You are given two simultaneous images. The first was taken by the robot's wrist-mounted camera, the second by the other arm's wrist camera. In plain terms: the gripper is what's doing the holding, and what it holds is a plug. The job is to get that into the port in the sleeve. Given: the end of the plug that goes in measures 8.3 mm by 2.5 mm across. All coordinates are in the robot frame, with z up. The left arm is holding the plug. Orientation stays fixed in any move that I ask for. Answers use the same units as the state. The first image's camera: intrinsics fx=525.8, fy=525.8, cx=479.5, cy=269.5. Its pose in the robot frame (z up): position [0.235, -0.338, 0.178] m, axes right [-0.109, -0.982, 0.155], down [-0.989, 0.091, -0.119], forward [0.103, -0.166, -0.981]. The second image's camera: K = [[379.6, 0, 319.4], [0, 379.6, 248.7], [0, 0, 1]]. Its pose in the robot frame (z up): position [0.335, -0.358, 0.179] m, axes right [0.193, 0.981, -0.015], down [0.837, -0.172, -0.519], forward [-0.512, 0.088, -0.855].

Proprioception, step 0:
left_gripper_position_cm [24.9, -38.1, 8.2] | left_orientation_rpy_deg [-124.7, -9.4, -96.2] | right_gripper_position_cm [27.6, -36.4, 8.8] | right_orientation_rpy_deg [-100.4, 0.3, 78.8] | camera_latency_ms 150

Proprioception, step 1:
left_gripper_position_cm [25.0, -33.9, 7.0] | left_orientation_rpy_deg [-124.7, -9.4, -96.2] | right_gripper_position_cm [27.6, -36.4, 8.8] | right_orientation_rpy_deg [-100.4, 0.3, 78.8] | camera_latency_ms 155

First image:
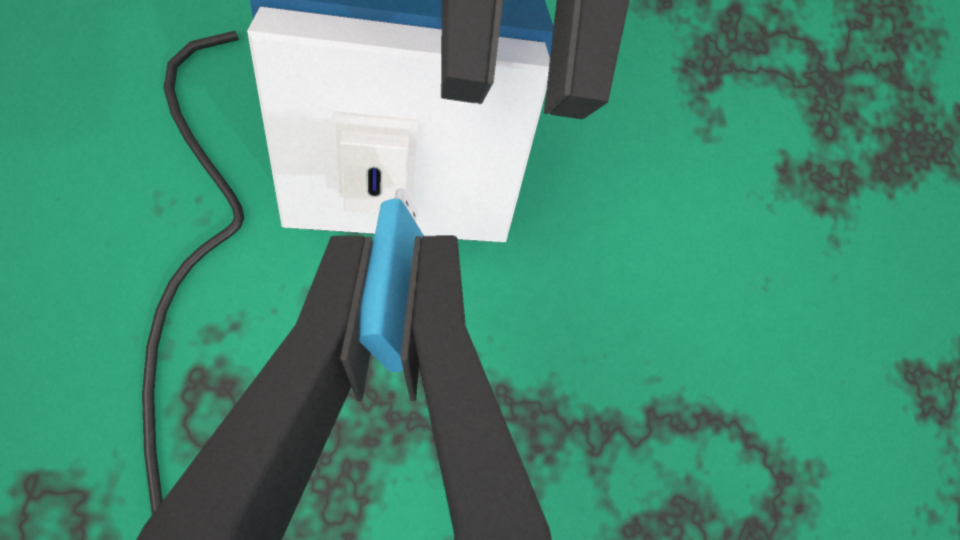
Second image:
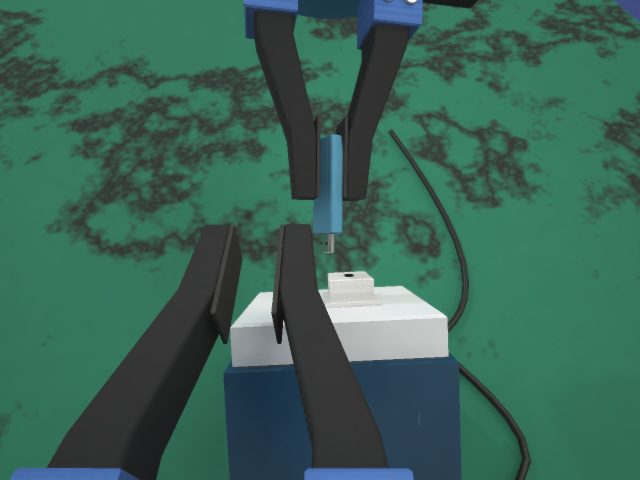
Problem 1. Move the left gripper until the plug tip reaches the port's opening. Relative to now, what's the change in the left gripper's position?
[0.7, 0.7, -0.8]
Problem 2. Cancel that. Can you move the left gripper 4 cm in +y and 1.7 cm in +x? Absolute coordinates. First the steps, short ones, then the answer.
Now at [25.0, -33.9, 7.0]
Move by [1.7, 4.0, 0.0]
x: 25.0 + 1.7 = 26.7
y: -33.9 + 4.0 = -29.9
z: 7.0 + 0.0 = 7.0
Answer: [26.7, -29.9, 7.0]
